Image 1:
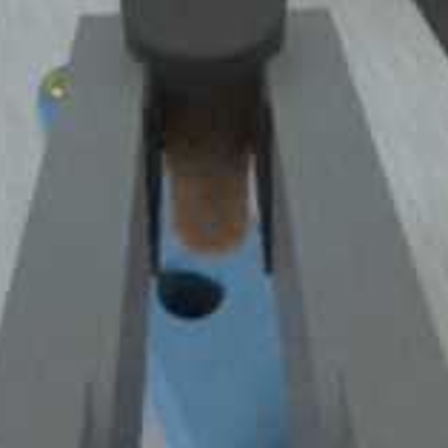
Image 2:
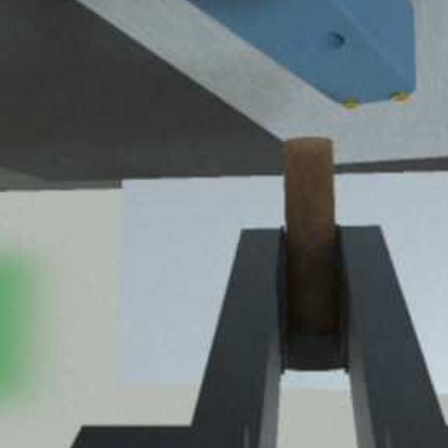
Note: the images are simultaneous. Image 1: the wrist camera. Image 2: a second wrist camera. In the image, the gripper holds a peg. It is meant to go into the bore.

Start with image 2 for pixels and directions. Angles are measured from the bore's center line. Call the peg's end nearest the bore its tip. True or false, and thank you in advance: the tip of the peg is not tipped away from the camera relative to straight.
True
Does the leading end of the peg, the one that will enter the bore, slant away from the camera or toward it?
toward
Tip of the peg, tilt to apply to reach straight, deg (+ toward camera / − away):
-2°
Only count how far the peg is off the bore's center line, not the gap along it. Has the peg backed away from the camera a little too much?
No
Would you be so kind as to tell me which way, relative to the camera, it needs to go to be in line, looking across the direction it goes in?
Away from the camera
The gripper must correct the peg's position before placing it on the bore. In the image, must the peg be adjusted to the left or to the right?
To the right
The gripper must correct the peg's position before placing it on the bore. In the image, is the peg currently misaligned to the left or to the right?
To the left
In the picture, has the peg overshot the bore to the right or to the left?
It has overshot to the left.
